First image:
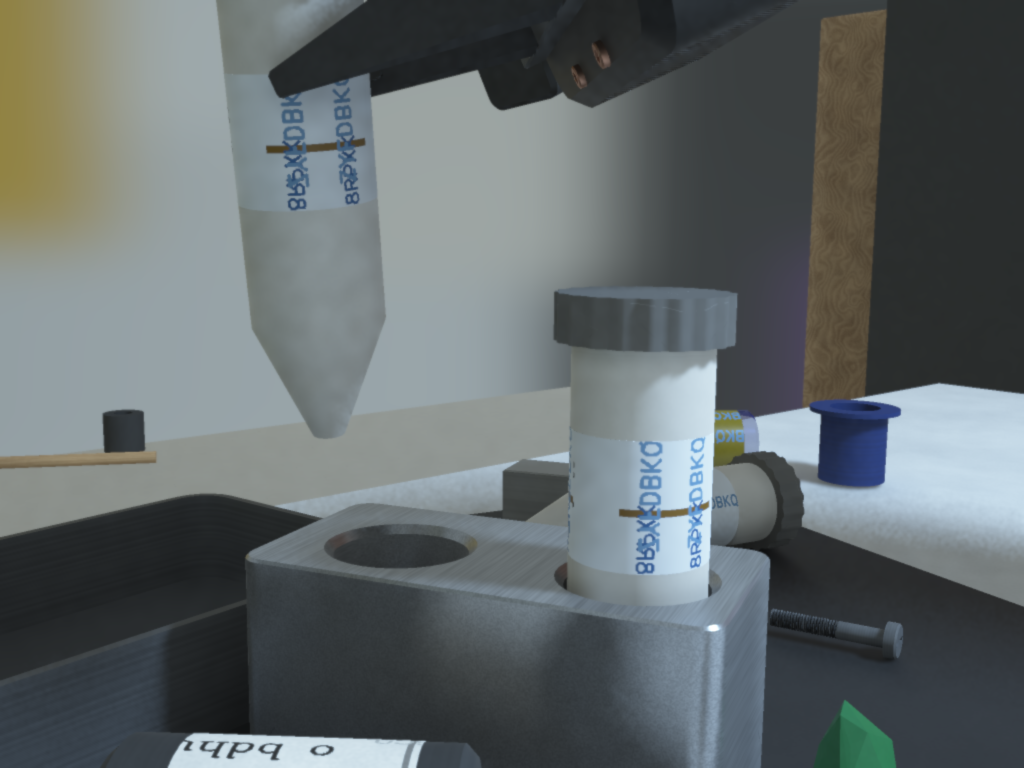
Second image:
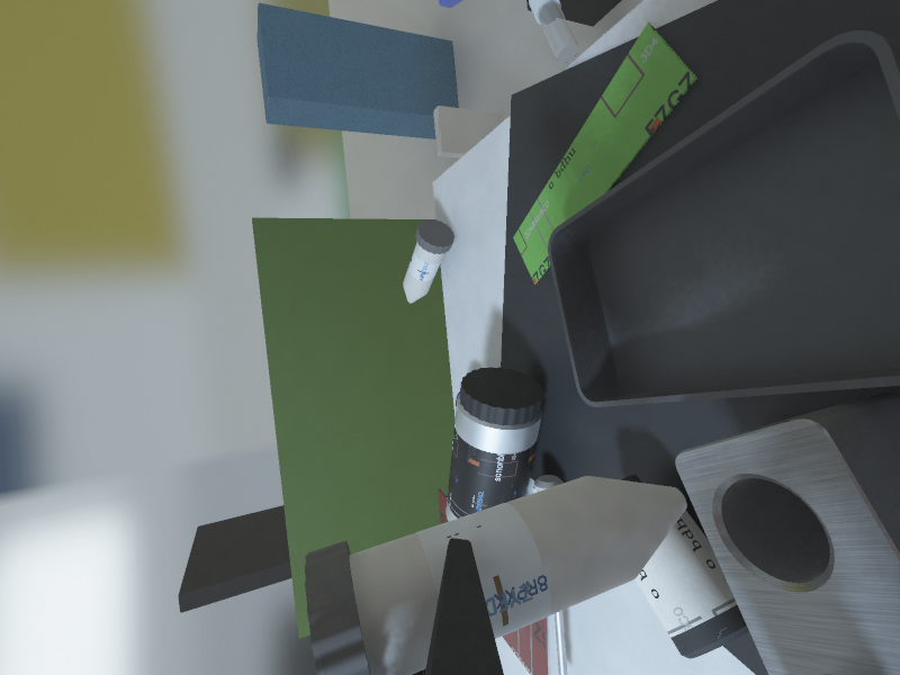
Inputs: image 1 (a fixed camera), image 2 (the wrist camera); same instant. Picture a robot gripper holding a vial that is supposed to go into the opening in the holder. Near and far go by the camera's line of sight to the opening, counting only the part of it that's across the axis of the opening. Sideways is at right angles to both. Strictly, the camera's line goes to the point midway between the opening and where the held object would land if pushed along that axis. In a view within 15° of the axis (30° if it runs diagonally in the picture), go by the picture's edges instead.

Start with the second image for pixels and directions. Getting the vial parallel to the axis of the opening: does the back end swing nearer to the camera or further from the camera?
nearer
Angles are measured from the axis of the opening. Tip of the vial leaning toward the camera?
Yes
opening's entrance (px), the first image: (401, 544)
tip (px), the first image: (329, 432)
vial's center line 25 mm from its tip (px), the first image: (318, 318)
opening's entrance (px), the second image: (766, 530)
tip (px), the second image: (677, 499)
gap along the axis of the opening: 23.5 mm
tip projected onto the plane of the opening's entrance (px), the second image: (729, 479)
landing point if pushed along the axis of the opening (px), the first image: (330, 540)
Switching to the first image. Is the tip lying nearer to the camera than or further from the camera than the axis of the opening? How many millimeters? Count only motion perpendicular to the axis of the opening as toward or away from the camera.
further, 4.5 mm
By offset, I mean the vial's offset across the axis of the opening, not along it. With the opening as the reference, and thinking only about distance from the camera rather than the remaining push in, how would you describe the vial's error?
Further from the camera than the target
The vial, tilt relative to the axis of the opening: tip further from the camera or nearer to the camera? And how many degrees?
further, 9 degrees
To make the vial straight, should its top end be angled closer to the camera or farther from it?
It should be angled farther from the camera.
